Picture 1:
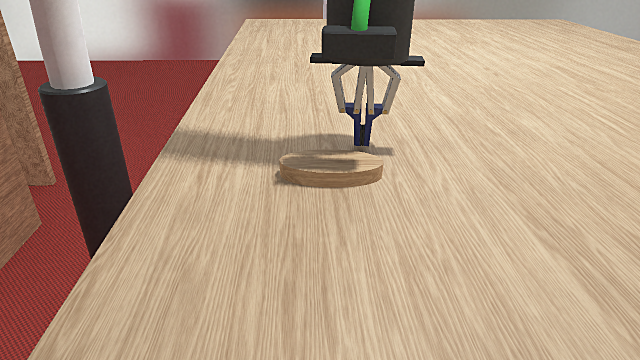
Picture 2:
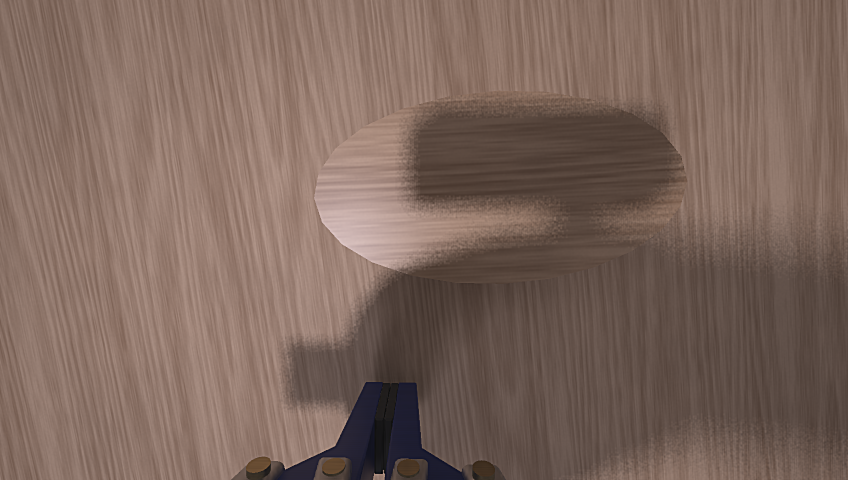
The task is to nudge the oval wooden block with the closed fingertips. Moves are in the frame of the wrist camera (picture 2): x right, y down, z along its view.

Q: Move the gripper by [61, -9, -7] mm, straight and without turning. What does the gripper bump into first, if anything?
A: Nothing
